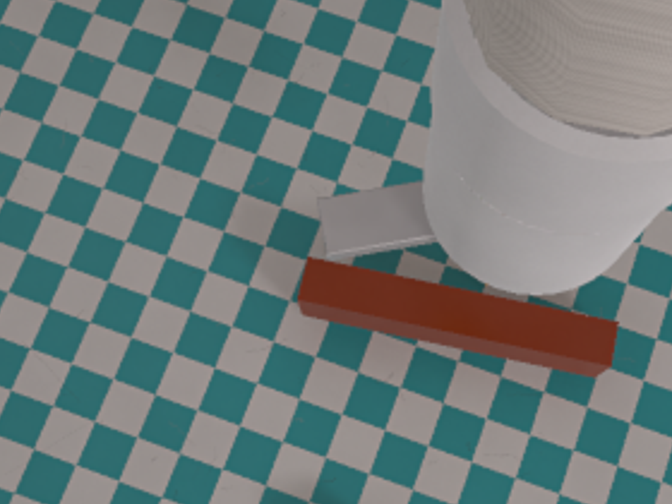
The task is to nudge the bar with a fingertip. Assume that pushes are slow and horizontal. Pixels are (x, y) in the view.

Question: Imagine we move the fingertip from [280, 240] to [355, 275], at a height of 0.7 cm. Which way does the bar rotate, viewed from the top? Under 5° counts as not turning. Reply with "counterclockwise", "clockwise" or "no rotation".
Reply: no rotation

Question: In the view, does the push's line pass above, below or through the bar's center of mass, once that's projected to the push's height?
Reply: Through it

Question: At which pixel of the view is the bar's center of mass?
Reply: [454, 318]

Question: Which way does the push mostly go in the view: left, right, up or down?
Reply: right
